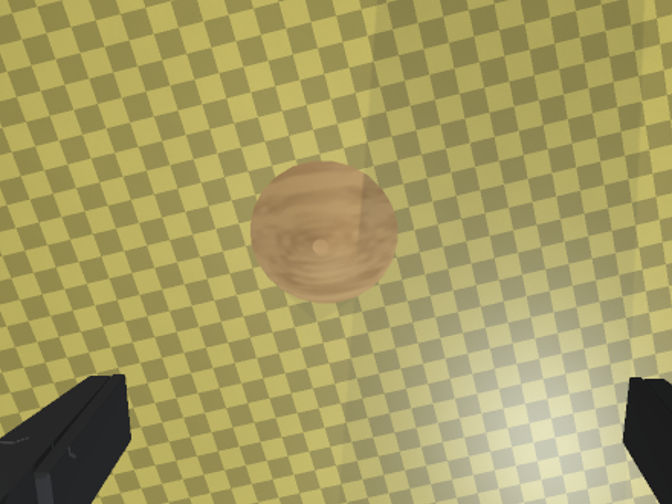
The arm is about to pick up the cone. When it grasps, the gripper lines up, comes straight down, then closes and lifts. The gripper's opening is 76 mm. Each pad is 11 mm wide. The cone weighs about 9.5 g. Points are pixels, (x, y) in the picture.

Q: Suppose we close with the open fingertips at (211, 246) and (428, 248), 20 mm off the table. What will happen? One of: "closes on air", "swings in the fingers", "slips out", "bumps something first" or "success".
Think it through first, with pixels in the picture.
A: Way in: clear.
Between the pads: nothing. They close 3 mm short of it.
Answer: closes on air
